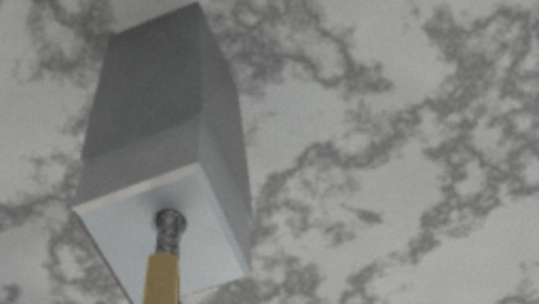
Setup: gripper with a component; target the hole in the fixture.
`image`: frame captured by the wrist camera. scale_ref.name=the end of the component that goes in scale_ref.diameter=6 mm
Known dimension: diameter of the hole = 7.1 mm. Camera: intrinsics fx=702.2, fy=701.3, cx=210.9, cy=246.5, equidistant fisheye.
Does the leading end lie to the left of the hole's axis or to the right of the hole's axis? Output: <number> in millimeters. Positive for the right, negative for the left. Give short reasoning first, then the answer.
Leading end at (170, 219), hole at (168, 224)
Gap along the axis ≈ 0.2 mm
Pushed straight in, it lands at (170, 219)
Its miss has a component of 1.2 px to the right
Scale that way ≈ 3.88 px/mm
Offset = 1.2 / 3.88 = 0.3 mm
Answer: 0.3
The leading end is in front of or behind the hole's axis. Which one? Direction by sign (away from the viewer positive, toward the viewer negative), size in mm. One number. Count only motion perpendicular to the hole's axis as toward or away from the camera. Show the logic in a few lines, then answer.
Leading end at (170, 219), hole at (168, 224)
Gap along the axis ≈ 0.2 mm
Pushed straight in, it lands at (170, 219)
Its miss has a component of 4.8 px toward the viewer
Scale that way ≈ 3.2 px/mm
Offset = 4.8 / 3.2 = 1.5 mm
Answer: -1.5
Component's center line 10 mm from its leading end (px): (168, 242)
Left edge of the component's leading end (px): (158, 218)
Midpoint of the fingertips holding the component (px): (165, 296)
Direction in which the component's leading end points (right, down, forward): [0.00, -0.59, 0.81]
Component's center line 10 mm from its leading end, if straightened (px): (168, 242)
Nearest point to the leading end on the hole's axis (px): (168, 224)
